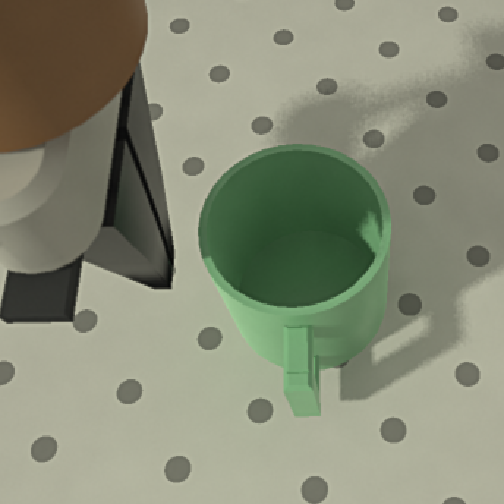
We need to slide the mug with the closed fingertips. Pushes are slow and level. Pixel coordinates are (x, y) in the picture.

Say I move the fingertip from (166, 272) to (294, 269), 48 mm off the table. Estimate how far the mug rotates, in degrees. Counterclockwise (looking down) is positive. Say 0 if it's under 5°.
0
